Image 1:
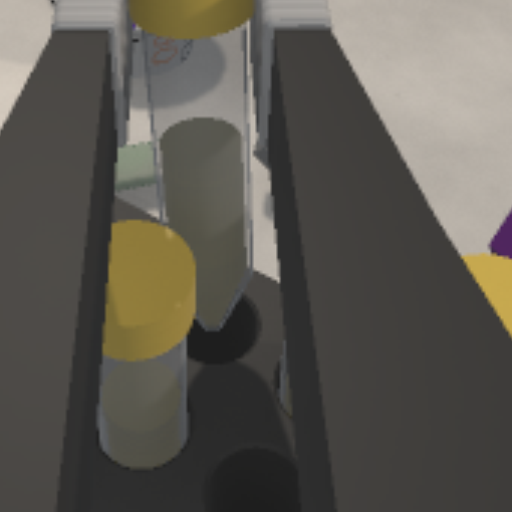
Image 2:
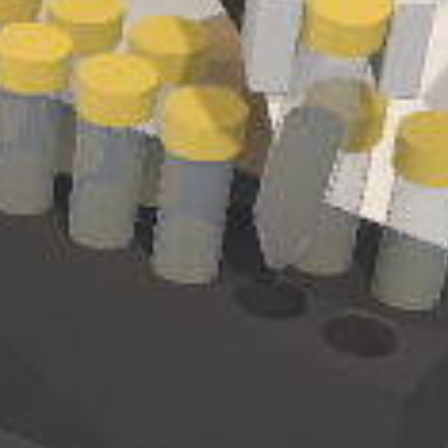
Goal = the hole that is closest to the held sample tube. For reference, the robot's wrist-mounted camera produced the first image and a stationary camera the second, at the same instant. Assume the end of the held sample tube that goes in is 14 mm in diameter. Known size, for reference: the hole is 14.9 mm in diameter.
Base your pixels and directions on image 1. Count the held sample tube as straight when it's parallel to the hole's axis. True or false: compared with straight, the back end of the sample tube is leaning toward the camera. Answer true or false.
false

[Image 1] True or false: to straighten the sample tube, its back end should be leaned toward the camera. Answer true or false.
true

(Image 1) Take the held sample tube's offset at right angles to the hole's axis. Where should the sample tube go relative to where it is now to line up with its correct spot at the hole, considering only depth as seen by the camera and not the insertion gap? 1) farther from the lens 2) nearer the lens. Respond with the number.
1

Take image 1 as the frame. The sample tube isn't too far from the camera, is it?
No, it isn't.

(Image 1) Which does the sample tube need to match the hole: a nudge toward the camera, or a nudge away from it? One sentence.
It needs a nudge away from the camera.

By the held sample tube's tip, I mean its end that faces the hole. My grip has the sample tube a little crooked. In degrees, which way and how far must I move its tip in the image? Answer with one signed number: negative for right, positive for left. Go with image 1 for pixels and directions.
3°

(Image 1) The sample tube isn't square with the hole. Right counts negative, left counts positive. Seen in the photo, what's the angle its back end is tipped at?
3°

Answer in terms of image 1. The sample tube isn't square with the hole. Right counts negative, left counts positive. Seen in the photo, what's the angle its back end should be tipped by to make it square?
-3°
